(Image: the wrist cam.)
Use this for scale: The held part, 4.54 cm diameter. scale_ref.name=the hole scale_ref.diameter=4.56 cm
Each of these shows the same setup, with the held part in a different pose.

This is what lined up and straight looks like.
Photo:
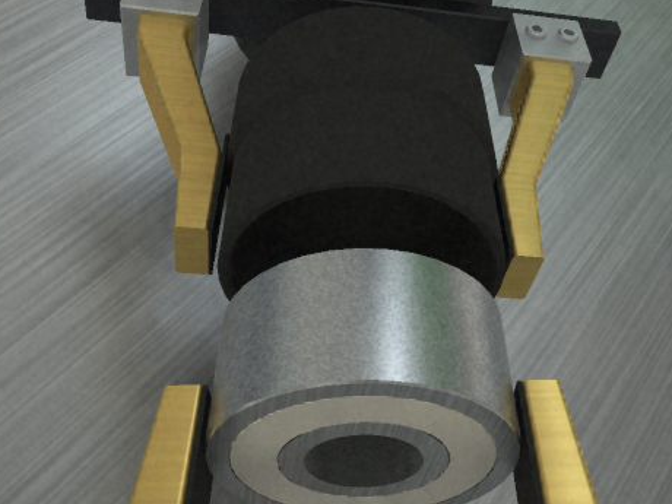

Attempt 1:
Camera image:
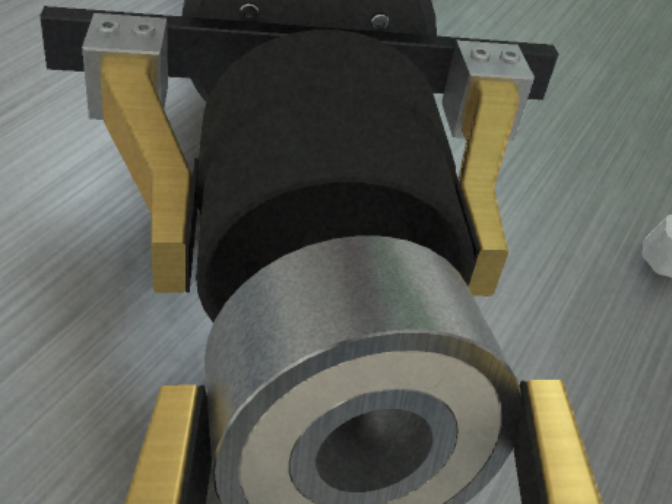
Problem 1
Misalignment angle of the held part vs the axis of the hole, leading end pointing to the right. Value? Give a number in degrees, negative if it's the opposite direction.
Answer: -8
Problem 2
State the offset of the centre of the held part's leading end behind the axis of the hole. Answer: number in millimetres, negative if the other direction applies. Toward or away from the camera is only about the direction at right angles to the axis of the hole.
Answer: 0.0
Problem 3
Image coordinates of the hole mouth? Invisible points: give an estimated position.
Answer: [337, 281]
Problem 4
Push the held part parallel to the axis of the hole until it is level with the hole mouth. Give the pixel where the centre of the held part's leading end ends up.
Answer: [337, 281]
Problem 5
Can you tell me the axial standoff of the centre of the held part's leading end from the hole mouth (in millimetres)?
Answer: 14.7

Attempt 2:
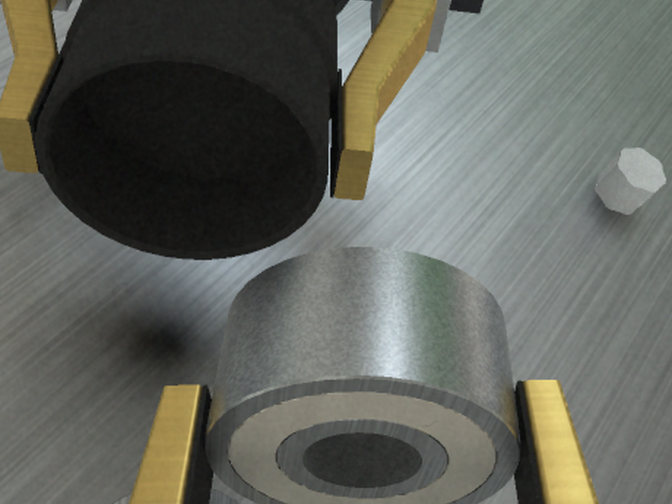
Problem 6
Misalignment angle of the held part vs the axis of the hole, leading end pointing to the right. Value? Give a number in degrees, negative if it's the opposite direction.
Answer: 3
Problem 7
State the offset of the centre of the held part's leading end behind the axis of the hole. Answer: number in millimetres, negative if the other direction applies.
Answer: 9.5
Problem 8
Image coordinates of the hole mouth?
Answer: [185, 169]
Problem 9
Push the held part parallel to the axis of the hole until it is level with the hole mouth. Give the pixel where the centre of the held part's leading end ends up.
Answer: [362, 219]
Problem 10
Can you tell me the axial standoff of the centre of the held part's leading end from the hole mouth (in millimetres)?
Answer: 25.8

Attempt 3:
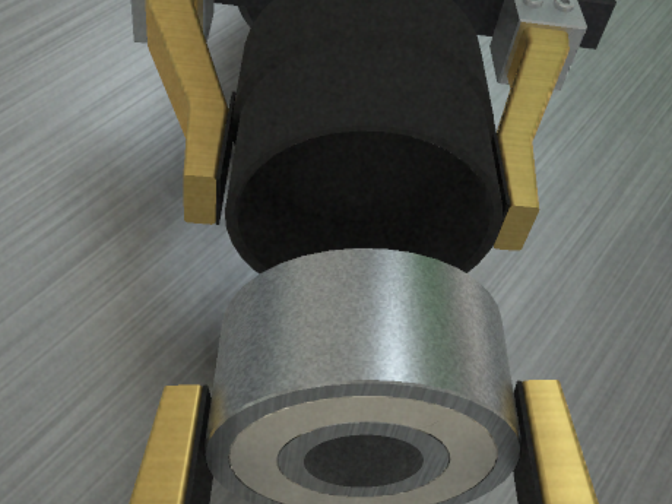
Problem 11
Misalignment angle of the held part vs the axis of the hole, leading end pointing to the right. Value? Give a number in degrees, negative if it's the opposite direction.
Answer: 0
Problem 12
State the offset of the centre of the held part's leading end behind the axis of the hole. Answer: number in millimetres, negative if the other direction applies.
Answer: 2.6
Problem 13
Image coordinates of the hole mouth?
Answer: [364, 226]
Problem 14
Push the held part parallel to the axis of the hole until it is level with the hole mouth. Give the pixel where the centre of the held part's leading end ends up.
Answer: [361, 235]
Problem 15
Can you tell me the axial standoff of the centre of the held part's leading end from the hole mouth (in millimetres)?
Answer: 21.2

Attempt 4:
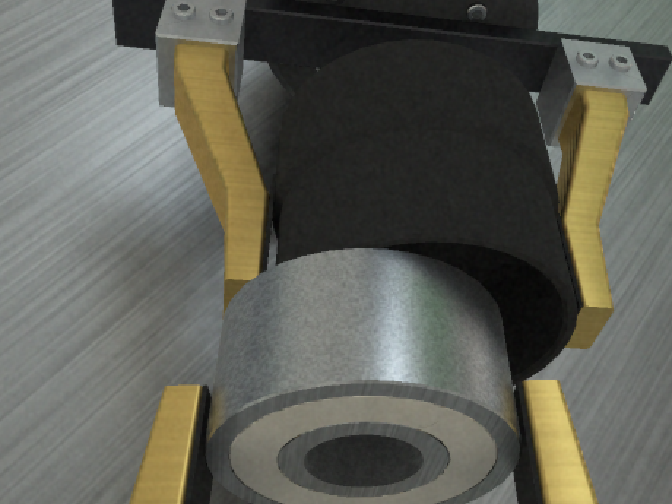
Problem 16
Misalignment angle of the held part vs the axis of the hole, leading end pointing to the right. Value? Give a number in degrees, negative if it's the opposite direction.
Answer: 0
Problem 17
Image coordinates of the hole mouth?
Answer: [423, 333]
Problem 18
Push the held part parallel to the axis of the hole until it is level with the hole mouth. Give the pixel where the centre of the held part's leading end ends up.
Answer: [362, 335]
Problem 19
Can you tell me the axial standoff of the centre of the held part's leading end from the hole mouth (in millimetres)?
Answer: 0.2

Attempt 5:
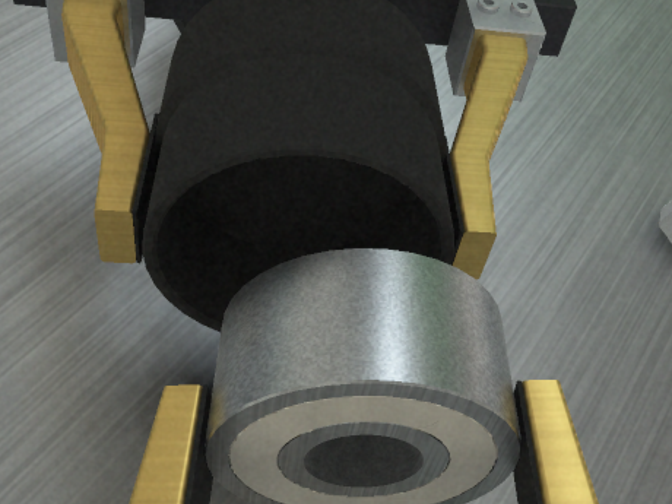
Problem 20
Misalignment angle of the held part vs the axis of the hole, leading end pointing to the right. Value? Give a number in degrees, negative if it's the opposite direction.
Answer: 2
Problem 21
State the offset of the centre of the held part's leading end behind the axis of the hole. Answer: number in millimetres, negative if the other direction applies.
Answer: 9.7
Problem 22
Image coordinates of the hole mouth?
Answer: [301, 260]
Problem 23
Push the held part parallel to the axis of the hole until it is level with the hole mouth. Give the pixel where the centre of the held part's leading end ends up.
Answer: [360, 294]
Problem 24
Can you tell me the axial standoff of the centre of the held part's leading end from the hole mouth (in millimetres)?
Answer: 8.2

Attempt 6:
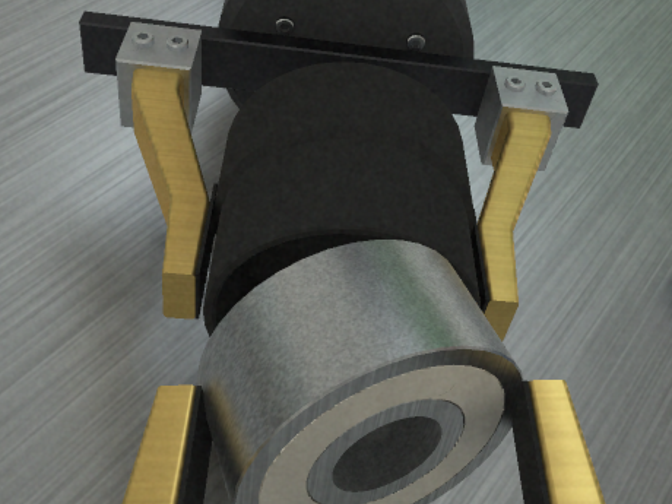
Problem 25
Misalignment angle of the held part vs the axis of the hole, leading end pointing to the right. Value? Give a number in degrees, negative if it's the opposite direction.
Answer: -22
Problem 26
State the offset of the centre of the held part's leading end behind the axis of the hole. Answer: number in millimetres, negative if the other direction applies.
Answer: -8.4
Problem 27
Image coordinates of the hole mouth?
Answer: [342, 323]
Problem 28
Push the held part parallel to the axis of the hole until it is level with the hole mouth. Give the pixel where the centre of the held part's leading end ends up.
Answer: [337, 293]
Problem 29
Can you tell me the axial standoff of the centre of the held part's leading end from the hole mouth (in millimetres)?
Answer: 10.3
